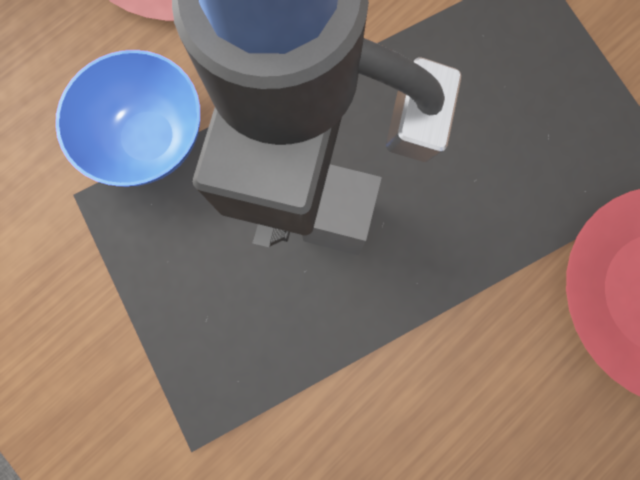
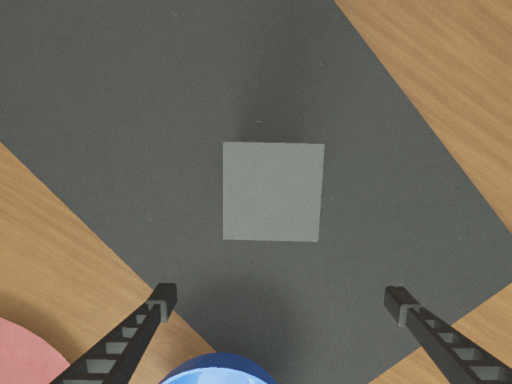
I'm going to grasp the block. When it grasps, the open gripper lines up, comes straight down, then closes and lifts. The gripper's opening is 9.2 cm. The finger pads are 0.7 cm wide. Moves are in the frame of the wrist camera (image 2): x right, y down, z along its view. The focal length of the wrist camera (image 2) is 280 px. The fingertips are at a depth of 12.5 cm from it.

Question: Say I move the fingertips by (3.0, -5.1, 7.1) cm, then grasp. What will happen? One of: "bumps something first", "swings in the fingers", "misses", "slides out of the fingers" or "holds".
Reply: bumps something first

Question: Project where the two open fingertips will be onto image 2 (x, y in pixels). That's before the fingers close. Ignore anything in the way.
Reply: (248, 183) and (380, 185)
